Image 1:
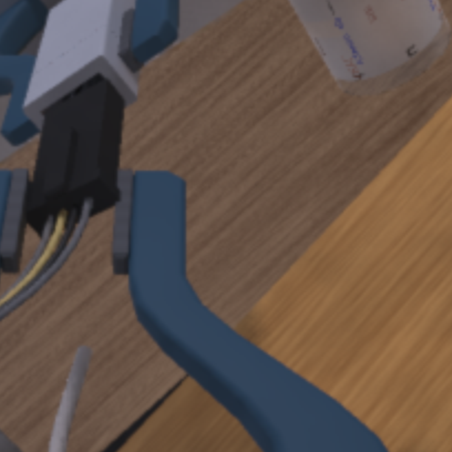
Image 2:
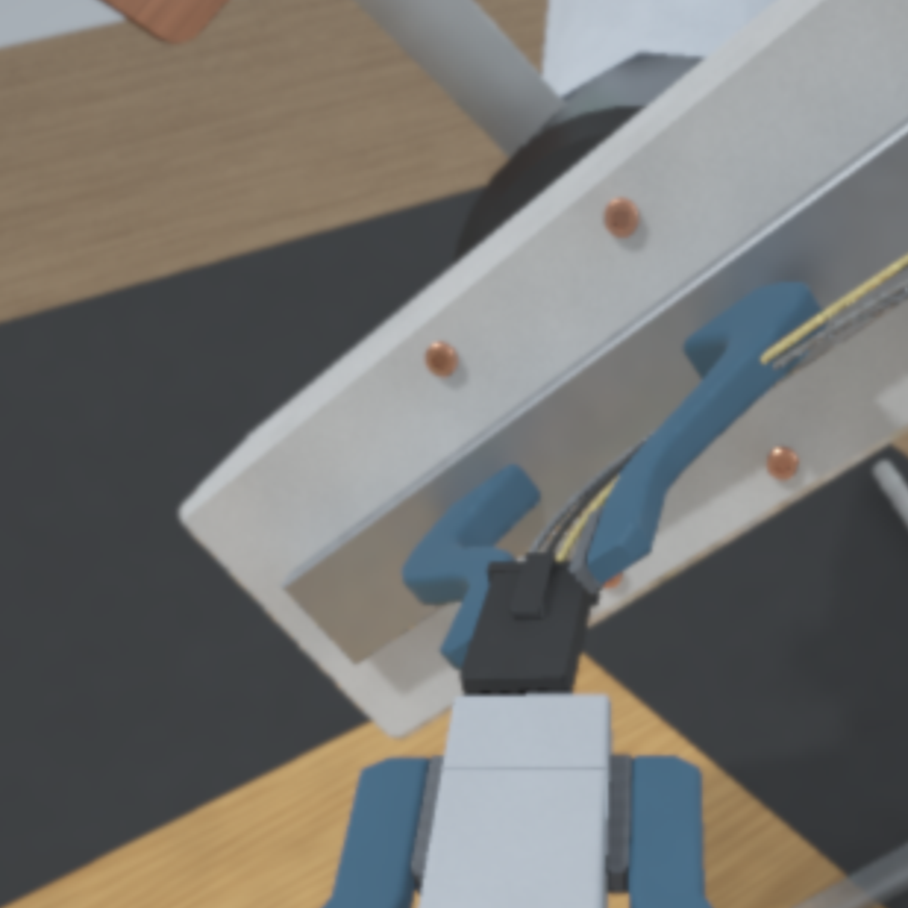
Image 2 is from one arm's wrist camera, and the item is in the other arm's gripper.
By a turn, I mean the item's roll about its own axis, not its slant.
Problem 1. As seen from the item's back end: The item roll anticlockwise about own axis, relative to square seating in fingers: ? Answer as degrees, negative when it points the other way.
32

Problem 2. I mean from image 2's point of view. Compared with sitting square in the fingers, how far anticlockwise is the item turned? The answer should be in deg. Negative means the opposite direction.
-32

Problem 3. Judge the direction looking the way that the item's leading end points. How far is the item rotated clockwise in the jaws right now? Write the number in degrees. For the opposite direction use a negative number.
-32

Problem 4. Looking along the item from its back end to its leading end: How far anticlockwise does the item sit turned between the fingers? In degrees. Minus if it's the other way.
32
